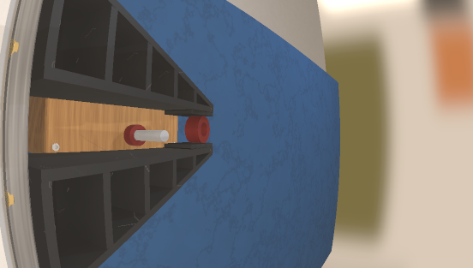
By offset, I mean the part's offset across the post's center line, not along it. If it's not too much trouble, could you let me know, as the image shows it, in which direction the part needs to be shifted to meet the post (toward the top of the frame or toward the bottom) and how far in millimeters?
Toward the bottom of the frame, 4.1 mm

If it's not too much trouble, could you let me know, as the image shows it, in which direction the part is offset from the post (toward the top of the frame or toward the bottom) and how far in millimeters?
Toward the top of the frame, 4.1 mm

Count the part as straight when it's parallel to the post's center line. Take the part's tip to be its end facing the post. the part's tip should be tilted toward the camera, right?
no
